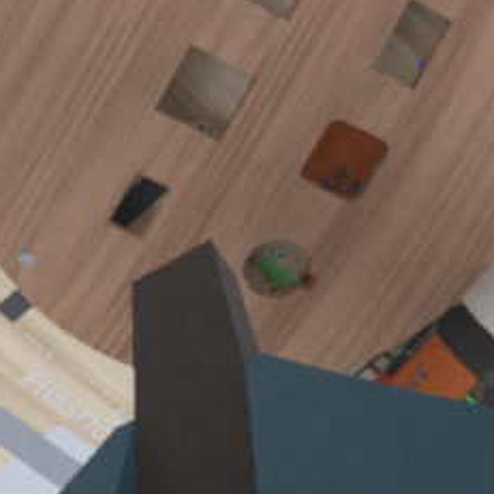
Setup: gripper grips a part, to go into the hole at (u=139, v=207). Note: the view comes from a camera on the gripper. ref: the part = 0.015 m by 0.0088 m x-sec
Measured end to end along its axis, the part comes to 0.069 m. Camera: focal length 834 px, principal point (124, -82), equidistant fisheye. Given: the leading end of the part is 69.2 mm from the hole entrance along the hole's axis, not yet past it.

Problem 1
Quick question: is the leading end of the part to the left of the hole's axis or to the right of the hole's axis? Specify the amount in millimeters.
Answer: Right, 7.6 mm
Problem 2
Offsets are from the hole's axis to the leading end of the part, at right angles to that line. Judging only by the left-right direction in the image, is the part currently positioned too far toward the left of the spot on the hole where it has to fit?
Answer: No
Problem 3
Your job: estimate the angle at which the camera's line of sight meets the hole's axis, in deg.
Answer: 25°
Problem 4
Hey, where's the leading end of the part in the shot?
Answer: (184, 280)
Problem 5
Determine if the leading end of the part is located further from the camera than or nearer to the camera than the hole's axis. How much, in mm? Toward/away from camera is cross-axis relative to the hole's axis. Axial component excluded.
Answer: Nearer, 17.4 mm
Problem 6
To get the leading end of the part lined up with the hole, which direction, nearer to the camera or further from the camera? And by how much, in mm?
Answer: Further, 17.4 mm
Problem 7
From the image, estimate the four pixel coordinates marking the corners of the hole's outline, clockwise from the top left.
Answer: (137, 174), (171, 190), (141, 240), (107, 224)
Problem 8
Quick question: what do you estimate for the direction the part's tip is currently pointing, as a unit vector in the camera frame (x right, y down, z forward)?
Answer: [0.00, 0.00, 1.00]
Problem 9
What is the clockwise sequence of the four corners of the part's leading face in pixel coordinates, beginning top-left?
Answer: (131, 281), (210, 238), (236, 278), (158, 320)
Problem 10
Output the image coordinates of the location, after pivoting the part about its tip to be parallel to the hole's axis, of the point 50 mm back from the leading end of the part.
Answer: (213, 485)
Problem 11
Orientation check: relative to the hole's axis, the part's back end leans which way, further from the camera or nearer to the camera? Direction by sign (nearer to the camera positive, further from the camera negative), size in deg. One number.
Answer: 5
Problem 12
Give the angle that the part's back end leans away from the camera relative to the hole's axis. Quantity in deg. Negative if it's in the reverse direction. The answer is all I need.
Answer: -5
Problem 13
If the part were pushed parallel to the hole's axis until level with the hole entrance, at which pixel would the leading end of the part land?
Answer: (164, 140)
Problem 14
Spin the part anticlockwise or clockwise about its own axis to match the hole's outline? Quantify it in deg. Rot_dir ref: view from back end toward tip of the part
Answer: Anticlockwise, 31°
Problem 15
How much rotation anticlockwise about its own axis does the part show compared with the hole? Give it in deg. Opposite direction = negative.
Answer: -31
